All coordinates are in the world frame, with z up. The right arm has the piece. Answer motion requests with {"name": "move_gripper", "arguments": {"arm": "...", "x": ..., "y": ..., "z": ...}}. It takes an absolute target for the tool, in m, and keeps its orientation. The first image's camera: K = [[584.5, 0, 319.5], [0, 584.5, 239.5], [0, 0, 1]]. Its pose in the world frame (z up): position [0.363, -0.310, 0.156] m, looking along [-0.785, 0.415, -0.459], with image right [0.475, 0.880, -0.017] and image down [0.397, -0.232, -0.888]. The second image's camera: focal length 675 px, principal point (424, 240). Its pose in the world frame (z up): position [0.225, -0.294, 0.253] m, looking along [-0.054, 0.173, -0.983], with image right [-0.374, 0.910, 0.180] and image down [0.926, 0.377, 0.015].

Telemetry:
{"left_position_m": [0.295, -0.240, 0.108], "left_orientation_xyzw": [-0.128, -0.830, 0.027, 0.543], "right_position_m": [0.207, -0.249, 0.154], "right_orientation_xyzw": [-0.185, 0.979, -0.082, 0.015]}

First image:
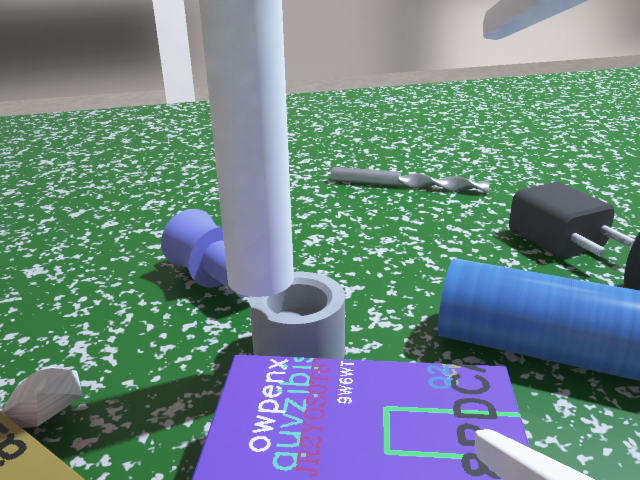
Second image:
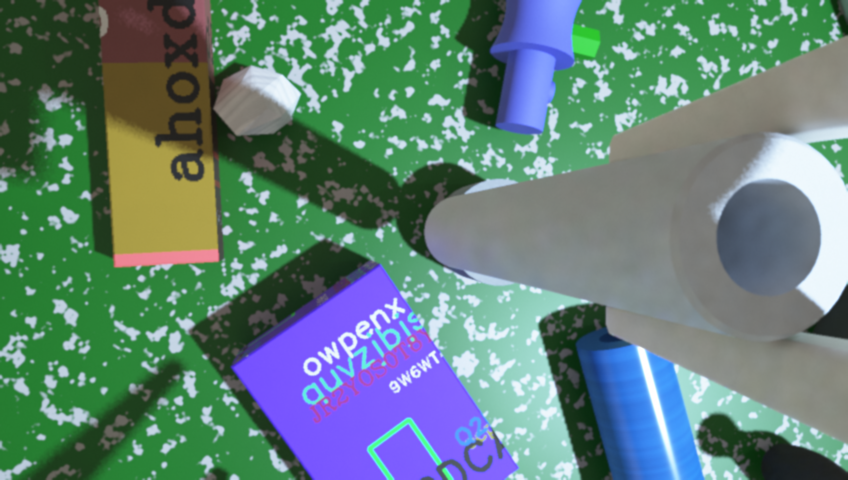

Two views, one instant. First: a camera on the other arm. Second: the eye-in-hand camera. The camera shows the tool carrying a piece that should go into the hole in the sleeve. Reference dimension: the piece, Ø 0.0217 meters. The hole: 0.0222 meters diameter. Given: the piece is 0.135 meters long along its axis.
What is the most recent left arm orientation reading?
[-0.128, -0.830, 0.027, 0.543]

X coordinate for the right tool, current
0.207

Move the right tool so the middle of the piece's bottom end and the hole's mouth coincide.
{"name": "move_gripper", "arguments": {"arm": "right", "x": 0.201, "y": -0.233, "z": 0.139}}
